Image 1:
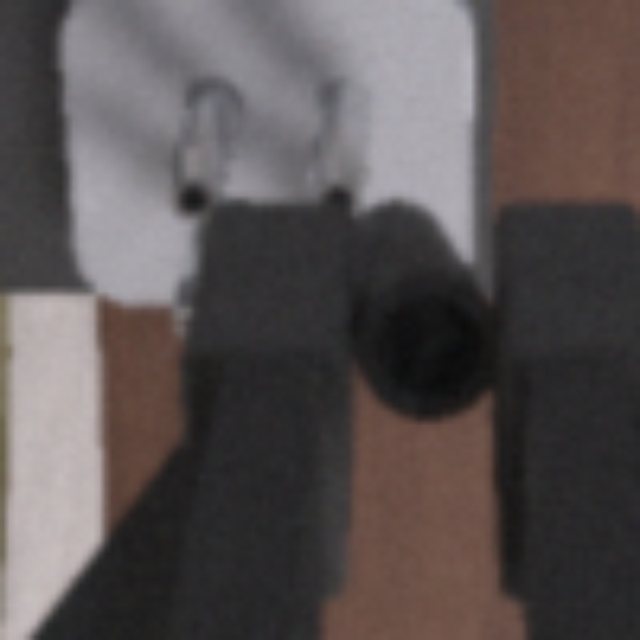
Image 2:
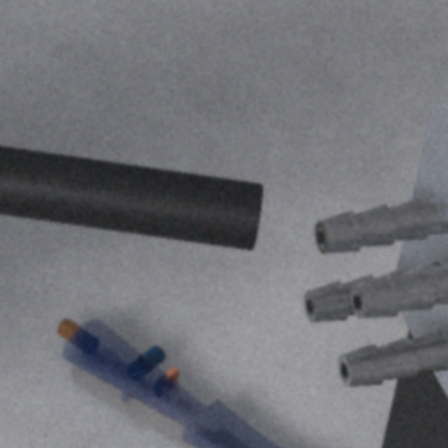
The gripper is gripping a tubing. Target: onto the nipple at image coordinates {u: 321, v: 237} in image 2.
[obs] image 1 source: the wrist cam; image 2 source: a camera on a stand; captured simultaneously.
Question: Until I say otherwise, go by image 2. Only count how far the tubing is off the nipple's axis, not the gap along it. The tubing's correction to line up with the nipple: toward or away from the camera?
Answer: Away
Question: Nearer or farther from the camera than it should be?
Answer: nearer
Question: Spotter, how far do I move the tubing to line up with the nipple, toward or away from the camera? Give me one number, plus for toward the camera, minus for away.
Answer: -3.3 mm
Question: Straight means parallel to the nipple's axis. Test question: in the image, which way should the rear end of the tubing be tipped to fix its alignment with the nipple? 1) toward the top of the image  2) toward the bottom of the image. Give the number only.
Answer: 2
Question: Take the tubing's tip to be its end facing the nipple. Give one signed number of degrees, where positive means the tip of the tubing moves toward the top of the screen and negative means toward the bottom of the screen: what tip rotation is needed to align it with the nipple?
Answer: 18
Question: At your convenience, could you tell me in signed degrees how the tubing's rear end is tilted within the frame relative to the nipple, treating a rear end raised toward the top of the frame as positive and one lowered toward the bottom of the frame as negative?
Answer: +18°
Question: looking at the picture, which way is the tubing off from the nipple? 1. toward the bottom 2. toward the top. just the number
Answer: 2
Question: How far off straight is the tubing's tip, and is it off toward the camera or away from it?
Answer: 16°, toward the camera
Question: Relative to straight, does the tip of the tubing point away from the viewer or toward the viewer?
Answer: toward
